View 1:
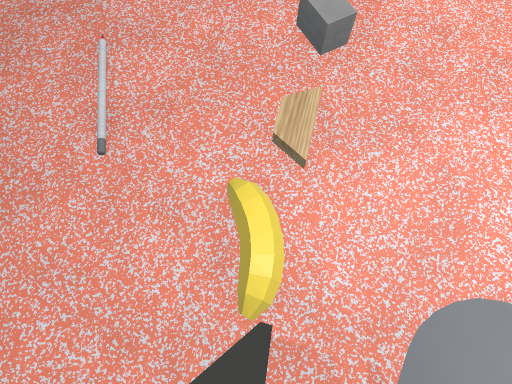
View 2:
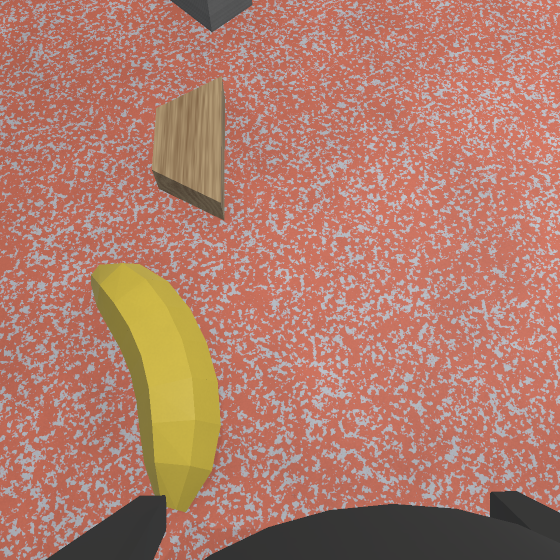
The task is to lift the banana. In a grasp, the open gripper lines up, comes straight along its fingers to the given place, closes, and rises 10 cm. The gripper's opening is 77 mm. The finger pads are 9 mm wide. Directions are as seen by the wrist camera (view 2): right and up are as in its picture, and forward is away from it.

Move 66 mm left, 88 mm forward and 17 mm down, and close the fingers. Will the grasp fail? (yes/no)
no
